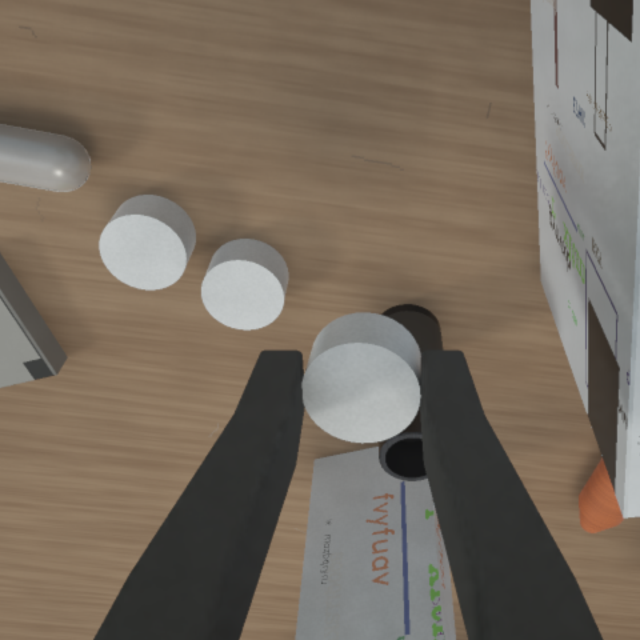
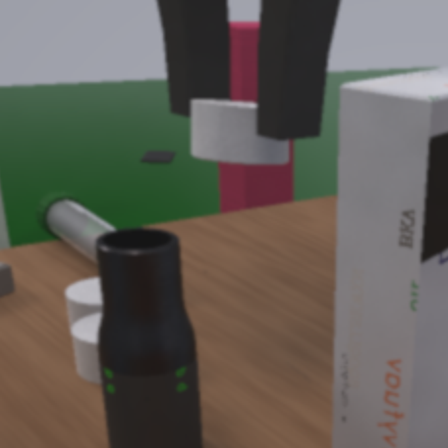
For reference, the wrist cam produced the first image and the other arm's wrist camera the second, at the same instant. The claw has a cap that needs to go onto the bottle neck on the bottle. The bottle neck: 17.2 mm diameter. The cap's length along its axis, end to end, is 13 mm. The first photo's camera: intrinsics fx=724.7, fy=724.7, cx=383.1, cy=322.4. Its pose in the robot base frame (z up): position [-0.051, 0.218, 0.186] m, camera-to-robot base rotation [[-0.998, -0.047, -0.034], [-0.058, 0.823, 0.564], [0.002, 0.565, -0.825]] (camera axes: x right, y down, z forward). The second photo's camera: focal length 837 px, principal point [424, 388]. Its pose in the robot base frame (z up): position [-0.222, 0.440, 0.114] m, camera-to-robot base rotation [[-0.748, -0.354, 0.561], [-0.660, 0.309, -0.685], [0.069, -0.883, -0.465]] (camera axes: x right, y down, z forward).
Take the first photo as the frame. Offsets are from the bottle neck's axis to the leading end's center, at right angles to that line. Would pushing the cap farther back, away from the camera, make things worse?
No
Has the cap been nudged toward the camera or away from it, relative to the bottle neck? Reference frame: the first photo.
Toward it
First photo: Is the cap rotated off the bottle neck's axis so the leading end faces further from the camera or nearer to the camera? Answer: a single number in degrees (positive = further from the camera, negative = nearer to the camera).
7
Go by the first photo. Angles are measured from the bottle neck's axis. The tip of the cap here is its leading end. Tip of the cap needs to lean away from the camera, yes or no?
No
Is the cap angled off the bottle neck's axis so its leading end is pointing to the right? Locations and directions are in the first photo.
Yes
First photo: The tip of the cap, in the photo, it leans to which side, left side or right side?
right
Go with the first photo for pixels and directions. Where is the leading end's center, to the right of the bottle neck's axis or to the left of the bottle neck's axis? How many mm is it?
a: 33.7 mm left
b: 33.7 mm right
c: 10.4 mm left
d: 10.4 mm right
c
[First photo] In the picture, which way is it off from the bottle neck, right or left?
left
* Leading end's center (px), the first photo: [366, 361]
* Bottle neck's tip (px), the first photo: [412, 458]
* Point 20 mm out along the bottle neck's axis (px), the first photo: [416, 521]
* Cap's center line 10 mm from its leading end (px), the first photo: [362, 386]
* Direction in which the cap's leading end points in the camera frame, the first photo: [0.06, -0.47, 0.88]
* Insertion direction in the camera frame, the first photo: [0.00, -0.57, 0.82]
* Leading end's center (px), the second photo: [240, 158]
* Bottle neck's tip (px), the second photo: [137, 239]
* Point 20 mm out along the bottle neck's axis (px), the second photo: [128, 143]
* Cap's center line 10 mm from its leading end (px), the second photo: [241, 116]
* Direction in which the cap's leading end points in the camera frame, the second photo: [-0.09, 0.93, 0.35]
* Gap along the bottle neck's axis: 9.8 mm
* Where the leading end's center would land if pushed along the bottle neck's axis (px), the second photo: [241, 198]
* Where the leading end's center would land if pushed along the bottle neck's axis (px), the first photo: [367, 334]
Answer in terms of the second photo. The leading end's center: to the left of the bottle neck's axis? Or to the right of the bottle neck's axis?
Right
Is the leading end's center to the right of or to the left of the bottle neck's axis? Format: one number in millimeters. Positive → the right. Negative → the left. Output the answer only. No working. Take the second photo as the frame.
23.7
